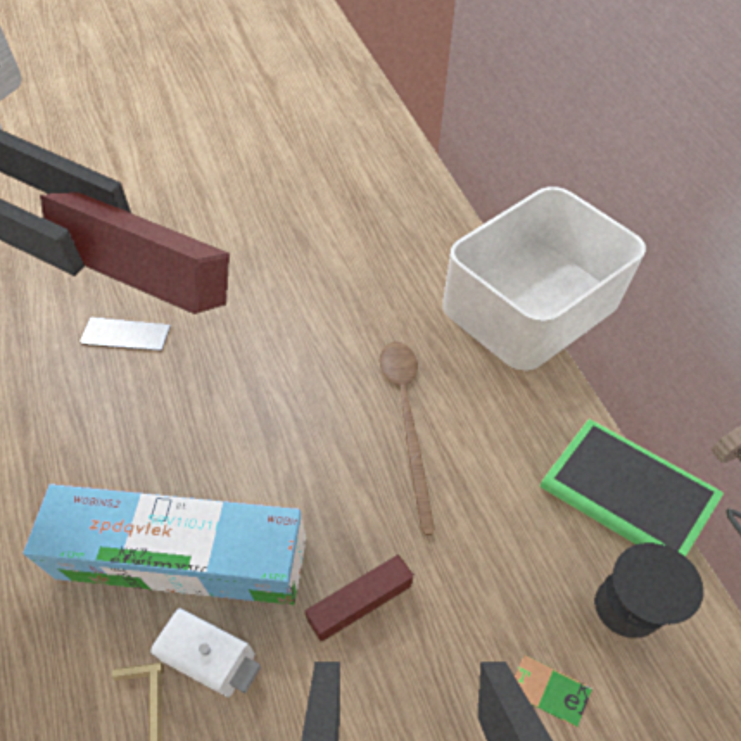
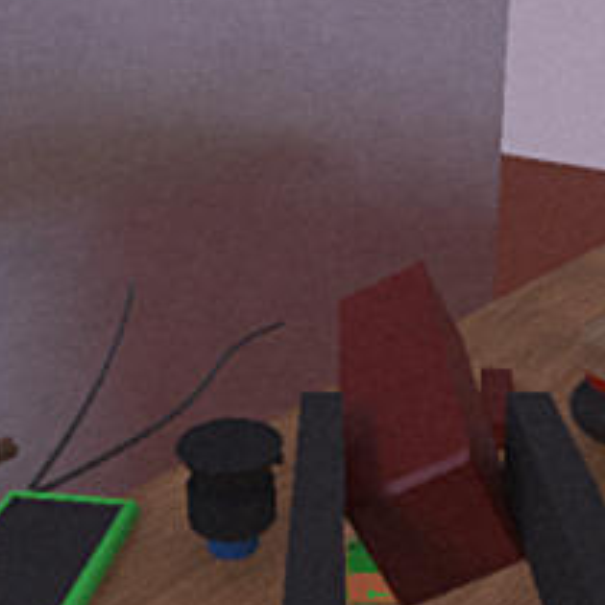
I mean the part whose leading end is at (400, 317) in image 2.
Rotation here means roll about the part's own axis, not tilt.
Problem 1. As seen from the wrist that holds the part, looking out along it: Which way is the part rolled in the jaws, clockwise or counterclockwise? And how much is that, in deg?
Counterclockwise, 28°

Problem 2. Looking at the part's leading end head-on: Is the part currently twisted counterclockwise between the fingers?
No

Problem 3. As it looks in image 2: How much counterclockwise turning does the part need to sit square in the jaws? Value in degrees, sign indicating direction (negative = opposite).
-28
